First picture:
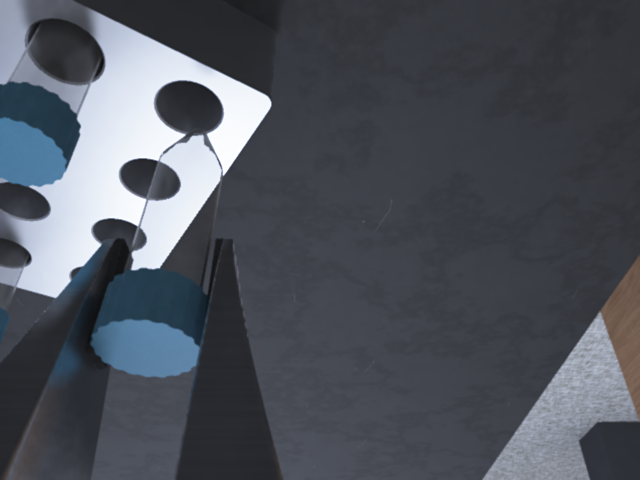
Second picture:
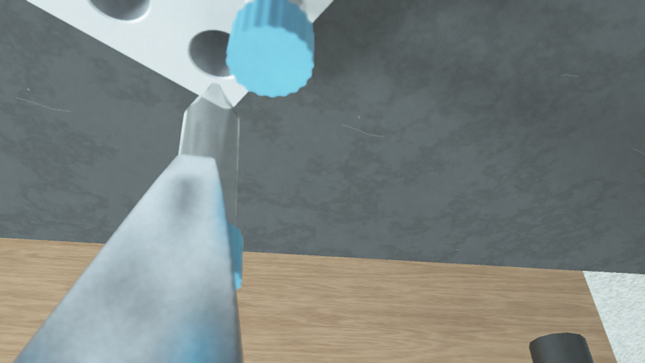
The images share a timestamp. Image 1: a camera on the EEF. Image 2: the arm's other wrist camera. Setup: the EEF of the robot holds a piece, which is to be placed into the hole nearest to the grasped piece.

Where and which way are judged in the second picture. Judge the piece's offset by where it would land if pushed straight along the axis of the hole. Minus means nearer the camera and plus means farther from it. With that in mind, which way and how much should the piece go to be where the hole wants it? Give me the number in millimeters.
-4.6 mm
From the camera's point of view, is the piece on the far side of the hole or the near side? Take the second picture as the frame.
The far side
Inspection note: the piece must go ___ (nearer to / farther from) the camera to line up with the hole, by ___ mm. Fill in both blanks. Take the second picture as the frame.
Nearer to, 4.6 mm
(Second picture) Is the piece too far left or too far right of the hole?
right
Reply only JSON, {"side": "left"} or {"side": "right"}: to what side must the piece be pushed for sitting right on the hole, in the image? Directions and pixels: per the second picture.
{"side": "left"}
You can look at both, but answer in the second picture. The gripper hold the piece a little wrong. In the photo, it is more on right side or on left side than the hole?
Right side
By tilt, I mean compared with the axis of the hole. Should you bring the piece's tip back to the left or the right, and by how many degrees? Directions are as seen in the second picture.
The right, 4.5°
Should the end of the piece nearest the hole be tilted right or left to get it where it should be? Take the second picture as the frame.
right
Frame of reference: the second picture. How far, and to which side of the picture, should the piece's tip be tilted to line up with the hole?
4.5° to the right
